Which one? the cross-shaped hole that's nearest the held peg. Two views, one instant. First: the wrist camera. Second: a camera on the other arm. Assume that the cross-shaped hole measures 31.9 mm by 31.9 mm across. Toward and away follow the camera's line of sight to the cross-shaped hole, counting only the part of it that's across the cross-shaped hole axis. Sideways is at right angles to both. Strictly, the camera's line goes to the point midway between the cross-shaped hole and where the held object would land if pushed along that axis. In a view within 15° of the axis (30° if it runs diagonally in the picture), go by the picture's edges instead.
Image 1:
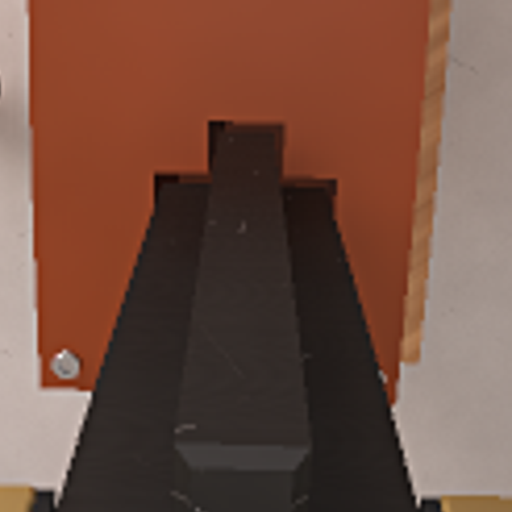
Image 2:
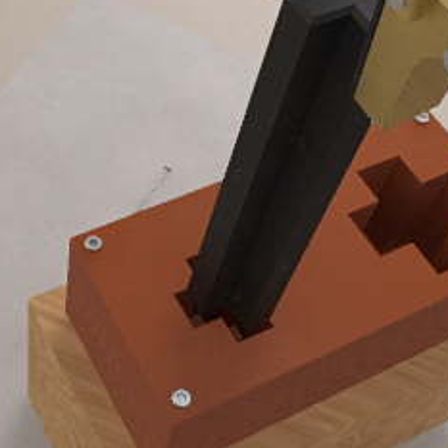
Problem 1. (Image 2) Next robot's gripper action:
It's lined up and straight, so push it straight in.
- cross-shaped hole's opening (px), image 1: [244, 210]
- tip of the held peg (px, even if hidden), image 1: [243, 208]
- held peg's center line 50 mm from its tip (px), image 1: [242, 296]
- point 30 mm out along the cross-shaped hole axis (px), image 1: [235, 256]
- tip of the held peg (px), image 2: [233, 286]
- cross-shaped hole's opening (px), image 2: [228, 292]
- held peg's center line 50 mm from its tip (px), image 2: [270, 197]
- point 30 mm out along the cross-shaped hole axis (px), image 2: [246, 239]
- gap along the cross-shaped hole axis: 2.6 mm
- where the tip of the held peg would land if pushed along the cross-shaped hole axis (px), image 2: [231, 291]
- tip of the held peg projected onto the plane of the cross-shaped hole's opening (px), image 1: [244, 204]
